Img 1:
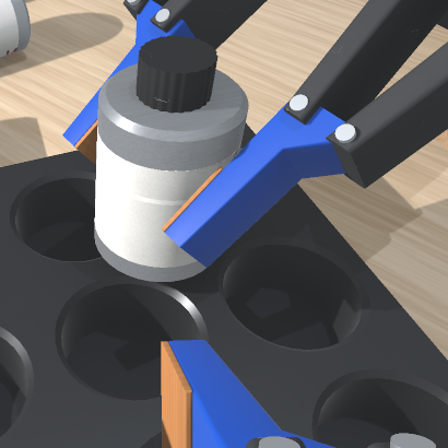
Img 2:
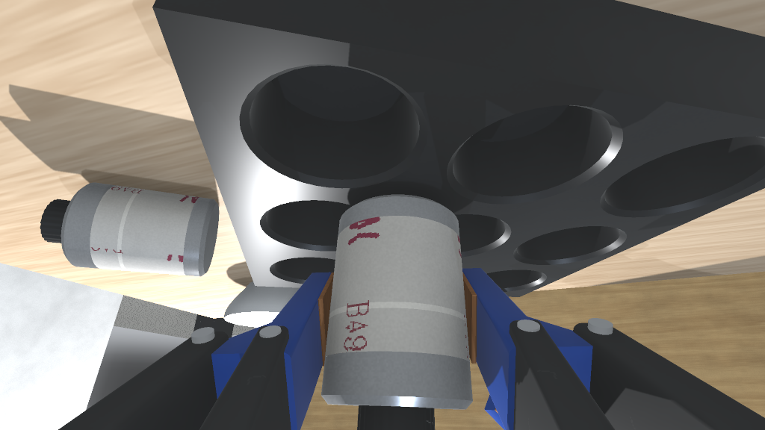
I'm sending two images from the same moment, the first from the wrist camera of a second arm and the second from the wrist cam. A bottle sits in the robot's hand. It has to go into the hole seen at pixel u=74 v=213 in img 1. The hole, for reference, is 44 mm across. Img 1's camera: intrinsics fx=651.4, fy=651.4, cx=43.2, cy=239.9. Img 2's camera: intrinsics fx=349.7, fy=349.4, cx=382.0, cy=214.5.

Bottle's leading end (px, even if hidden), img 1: [155, 240]
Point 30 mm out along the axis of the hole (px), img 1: [73, 150]
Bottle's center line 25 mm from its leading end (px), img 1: [162, 184]
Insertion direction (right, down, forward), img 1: [0.04, 0.68, 0.73]
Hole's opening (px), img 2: [322, 229]
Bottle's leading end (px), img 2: [398, 222]
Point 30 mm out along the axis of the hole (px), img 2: [317, 304]
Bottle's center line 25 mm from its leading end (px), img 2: [397, 290]
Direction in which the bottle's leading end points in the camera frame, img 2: [0.03, -0.87, 0.49]
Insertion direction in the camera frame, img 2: [-0.02, -0.89, 0.46]
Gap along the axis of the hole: 4.7 mm
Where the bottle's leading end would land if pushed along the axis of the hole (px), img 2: [398, 211]
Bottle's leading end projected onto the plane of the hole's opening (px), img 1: [154, 250]
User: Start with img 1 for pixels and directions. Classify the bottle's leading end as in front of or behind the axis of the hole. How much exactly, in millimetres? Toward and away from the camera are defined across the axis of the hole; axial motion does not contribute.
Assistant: 15.9 mm in front
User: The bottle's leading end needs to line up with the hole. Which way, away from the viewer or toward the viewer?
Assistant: Away
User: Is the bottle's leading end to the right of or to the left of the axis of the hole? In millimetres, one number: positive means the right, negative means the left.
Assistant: 29.6
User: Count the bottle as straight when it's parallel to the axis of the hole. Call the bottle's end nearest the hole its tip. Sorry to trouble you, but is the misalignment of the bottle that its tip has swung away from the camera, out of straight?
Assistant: No
